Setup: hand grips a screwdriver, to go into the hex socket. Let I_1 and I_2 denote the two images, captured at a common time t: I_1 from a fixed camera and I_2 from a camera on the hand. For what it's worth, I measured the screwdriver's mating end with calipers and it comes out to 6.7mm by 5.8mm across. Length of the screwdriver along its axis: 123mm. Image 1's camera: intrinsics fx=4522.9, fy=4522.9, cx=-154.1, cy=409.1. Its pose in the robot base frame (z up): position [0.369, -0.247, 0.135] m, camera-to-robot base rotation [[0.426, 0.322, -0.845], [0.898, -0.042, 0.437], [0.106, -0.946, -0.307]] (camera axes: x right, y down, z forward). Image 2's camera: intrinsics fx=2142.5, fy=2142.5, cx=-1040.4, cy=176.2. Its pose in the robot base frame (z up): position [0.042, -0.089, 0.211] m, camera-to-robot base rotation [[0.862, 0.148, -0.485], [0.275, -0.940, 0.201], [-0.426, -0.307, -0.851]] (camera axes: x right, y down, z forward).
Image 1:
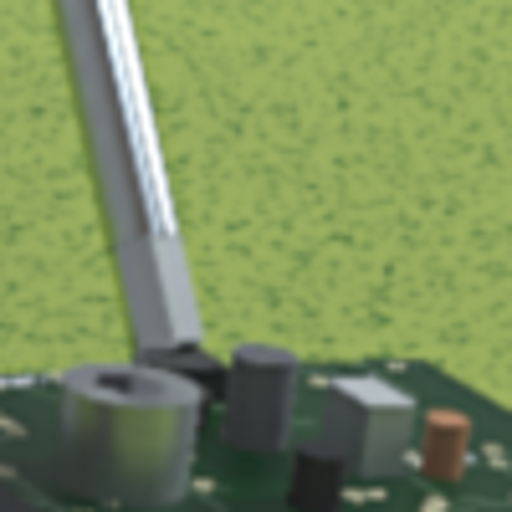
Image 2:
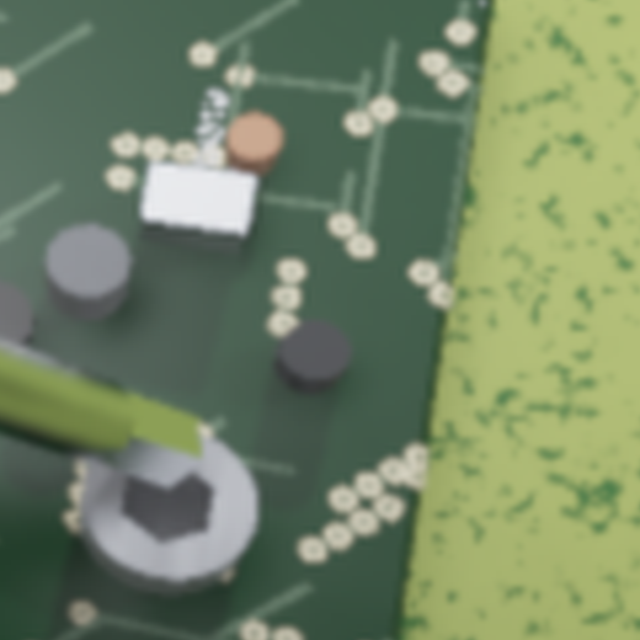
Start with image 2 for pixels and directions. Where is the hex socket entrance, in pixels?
(167, 500)
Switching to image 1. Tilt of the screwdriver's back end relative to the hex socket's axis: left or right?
Left
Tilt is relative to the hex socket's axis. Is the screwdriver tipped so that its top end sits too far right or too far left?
left
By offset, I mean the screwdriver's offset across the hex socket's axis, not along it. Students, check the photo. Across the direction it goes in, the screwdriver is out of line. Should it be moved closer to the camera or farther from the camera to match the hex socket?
Closer
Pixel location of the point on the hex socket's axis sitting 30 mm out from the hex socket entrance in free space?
(175, 50)
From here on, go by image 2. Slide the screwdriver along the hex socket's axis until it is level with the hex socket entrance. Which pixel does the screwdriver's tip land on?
(165, 452)
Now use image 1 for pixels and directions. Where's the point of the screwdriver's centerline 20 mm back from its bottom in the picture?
(118, 134)
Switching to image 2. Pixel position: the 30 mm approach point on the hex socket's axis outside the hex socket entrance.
(191, 421)
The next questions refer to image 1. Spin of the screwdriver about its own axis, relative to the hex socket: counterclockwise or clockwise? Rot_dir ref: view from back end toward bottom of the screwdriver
Counterclockwise
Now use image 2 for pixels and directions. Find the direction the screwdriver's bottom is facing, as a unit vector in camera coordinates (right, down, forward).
[0.84, 0.26, 0.48]
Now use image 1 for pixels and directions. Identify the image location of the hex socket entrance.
(131, 384)
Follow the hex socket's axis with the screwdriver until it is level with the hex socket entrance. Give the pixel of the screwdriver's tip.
(165, 380)
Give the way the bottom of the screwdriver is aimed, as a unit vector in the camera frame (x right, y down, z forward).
[0.21, 0.97, -0.15]
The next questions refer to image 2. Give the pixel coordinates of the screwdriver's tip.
(167, 446)
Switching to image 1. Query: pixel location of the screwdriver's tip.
(168, 353)
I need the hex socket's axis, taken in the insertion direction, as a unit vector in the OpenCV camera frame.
[-0.11, 0.95, 0.31]
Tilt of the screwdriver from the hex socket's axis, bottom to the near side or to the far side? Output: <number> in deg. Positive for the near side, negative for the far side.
+26
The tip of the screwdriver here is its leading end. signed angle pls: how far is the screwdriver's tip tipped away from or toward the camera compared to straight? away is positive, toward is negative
-26°
